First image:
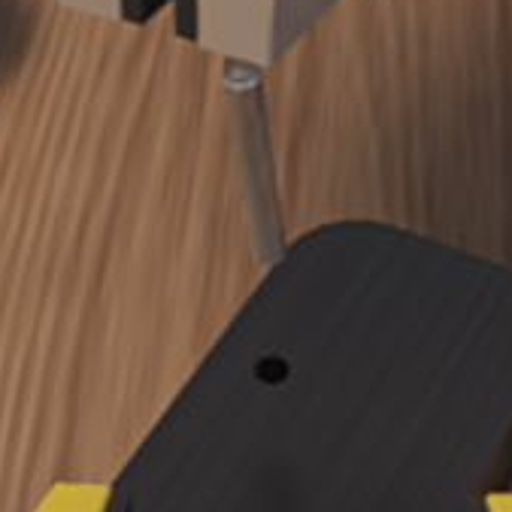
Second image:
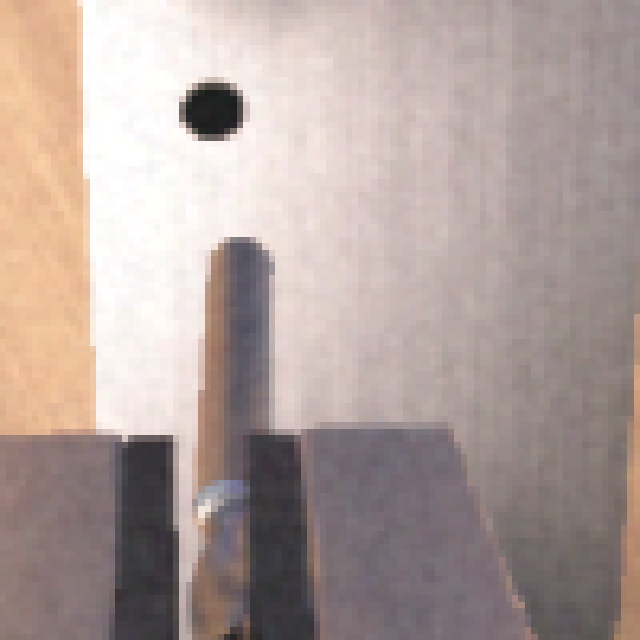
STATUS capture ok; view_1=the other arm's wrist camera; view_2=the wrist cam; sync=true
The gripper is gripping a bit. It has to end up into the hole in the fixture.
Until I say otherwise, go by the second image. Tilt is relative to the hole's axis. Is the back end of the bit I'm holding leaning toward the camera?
No.
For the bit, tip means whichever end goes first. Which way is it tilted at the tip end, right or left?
right
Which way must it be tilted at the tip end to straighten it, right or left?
left
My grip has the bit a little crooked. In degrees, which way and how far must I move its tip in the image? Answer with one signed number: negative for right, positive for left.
5°
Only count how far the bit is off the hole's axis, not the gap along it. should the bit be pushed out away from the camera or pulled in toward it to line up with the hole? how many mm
pulled in toward the camera, 0.8 mm
